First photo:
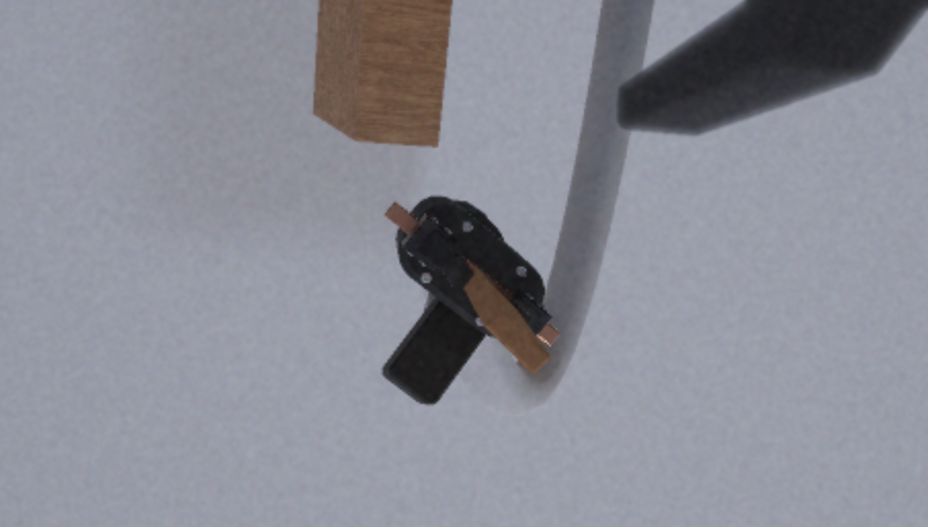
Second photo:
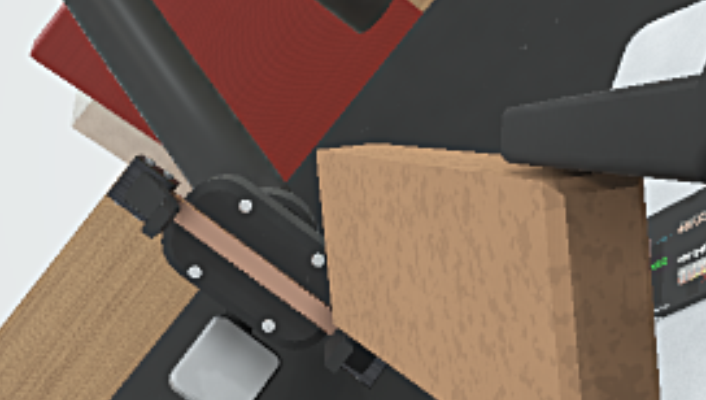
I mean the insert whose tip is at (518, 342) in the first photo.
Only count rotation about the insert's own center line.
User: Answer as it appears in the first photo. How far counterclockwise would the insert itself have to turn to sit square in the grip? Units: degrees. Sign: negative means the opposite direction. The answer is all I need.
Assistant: 7

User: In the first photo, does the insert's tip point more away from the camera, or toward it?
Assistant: Toward

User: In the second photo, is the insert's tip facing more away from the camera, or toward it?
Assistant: Away
